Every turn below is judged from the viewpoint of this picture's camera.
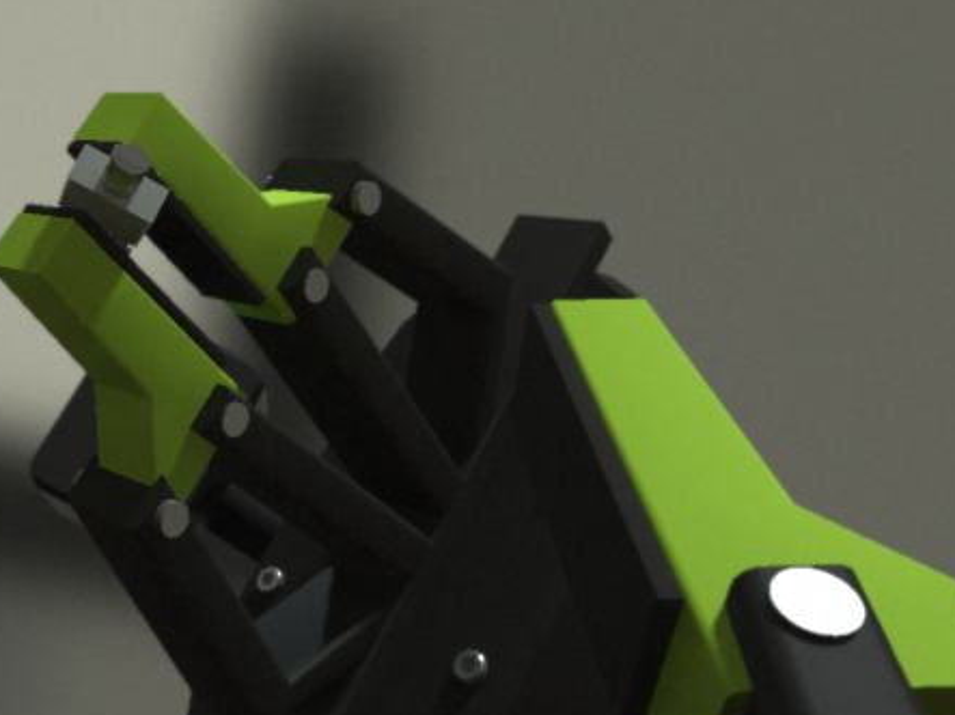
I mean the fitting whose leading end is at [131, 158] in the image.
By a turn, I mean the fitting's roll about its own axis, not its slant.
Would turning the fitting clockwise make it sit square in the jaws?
yes
